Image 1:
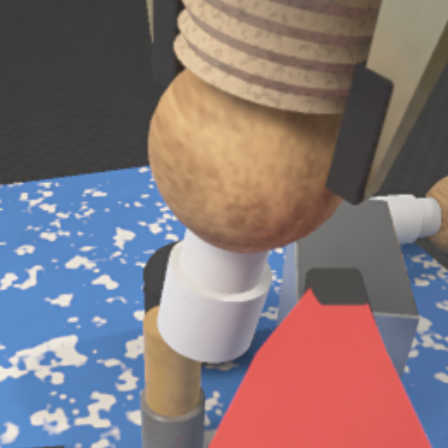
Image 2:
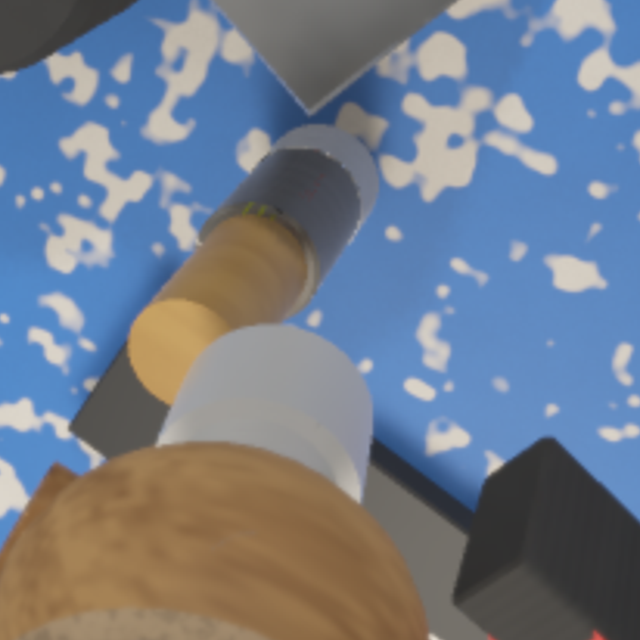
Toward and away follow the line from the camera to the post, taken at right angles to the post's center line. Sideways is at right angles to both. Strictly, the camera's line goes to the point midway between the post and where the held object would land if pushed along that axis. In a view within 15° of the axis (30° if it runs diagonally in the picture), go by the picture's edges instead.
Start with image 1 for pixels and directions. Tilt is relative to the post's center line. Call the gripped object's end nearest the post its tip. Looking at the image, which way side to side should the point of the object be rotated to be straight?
Right
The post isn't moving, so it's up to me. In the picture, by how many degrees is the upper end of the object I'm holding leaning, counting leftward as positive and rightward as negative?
-9.1°
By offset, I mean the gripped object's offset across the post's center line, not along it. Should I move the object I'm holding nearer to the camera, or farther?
I should move it farther.
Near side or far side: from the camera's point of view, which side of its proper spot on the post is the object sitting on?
Near side
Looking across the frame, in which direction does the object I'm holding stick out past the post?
To the right.
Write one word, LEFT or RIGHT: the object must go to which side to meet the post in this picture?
LEFT
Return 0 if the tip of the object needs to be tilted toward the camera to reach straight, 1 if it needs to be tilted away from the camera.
0
